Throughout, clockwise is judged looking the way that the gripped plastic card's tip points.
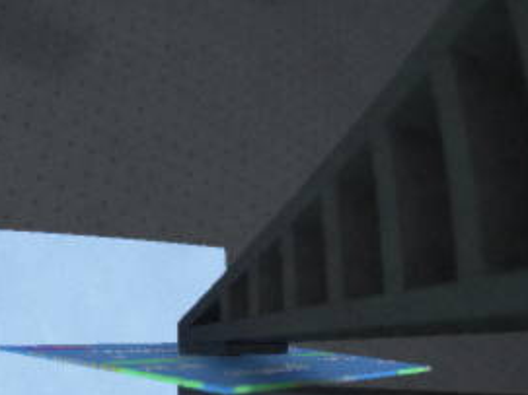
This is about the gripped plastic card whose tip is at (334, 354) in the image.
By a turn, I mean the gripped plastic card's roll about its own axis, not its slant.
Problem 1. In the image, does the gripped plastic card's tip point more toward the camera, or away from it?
away
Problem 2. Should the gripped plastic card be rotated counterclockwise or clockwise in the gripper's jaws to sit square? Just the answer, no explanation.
counterclockwise
